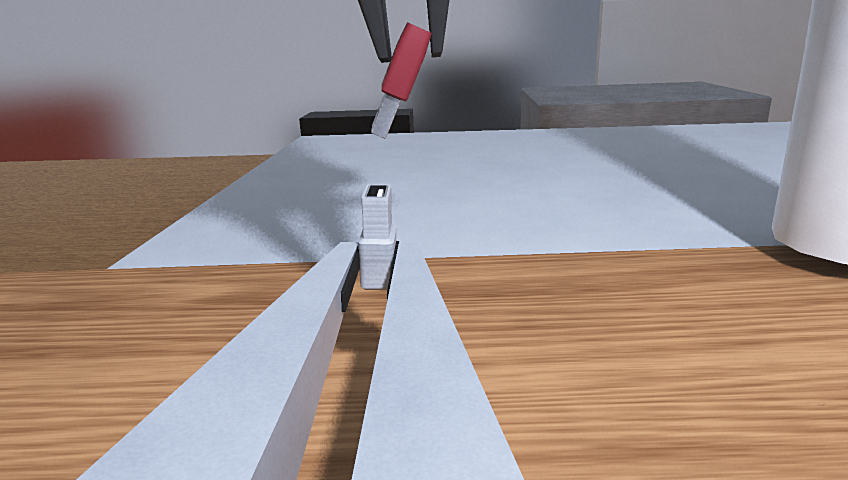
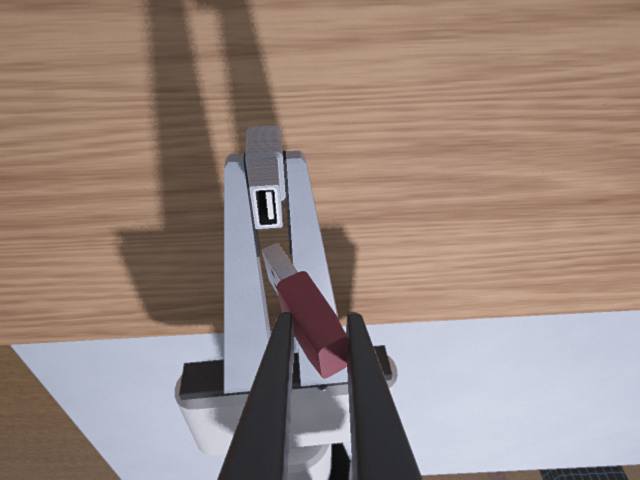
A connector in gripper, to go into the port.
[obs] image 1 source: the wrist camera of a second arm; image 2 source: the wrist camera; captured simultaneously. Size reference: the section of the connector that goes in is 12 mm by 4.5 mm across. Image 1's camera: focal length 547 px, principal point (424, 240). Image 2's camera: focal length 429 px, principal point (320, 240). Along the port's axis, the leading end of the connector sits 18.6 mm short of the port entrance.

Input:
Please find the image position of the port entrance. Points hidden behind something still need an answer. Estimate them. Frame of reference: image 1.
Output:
(376, 191)
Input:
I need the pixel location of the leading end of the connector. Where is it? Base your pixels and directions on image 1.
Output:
(378, 132)
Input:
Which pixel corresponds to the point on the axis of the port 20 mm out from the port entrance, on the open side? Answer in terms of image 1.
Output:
(375, 126)
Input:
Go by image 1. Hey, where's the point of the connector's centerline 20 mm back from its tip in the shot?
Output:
(403, 66)
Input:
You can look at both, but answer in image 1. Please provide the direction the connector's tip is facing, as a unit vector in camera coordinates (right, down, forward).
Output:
[-0.39, 0.86, 0.33]
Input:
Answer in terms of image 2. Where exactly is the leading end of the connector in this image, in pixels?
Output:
(273, 261)
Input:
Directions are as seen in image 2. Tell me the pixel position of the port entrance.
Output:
(266, 207)
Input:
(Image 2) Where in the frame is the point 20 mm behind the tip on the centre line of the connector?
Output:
(309, 319)
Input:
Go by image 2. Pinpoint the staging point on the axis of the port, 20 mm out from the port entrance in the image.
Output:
(267, 259)
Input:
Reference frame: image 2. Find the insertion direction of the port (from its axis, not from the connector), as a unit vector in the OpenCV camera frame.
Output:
[-0.10, -0.69, 0.71]
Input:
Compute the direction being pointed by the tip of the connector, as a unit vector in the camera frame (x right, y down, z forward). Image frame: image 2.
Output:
[-0.48, -0.61, 0.63]
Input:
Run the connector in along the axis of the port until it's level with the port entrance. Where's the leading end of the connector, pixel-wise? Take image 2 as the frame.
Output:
(271, 213)
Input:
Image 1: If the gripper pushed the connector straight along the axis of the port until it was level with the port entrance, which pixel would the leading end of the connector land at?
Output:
(380, 192)
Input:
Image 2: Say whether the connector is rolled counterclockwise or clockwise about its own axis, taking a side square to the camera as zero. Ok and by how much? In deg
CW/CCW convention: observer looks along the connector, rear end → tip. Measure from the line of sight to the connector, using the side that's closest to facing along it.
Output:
13 deg clockwise
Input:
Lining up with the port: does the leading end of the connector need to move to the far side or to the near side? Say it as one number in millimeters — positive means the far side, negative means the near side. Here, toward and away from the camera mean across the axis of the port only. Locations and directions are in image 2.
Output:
-2.1
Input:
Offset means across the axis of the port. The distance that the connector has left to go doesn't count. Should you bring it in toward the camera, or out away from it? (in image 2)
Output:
In toward the camera
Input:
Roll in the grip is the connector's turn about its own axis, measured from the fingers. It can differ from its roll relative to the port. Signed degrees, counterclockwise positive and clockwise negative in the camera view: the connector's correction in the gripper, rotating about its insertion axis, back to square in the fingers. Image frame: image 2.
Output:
-5°
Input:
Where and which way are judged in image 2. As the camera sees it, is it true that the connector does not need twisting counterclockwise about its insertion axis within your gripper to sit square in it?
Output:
Yes
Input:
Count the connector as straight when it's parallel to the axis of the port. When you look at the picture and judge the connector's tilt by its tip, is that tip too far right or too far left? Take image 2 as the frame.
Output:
The tip is too far left.
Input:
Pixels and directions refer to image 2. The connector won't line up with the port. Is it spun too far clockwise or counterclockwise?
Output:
It's spun 5° too far counterclockwise.
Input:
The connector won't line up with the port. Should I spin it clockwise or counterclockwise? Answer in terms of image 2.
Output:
Spin it 5° clockwise.
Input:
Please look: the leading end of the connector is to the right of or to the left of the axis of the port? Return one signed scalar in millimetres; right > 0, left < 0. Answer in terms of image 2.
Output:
+1.3
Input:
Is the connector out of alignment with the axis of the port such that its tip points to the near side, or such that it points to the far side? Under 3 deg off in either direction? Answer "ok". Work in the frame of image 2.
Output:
ok
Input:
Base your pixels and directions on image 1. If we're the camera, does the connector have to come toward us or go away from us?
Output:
away from us
